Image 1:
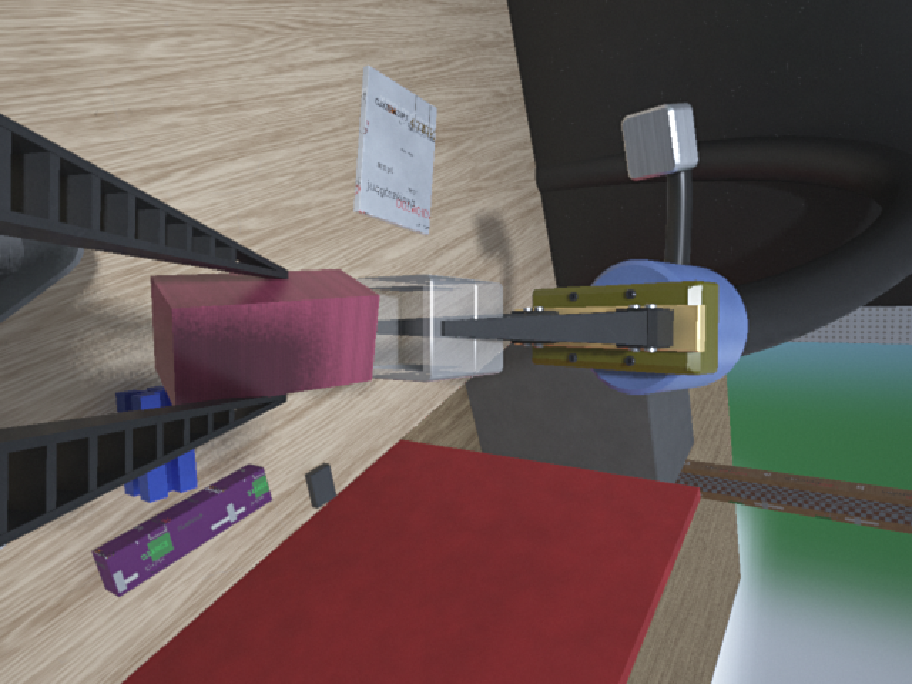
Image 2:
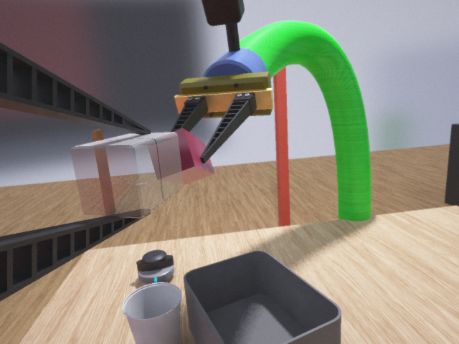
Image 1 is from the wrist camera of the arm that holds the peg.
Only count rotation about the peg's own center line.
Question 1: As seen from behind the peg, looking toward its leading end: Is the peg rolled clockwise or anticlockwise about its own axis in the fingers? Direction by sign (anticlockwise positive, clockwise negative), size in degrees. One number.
-21
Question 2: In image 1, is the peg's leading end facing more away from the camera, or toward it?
Away
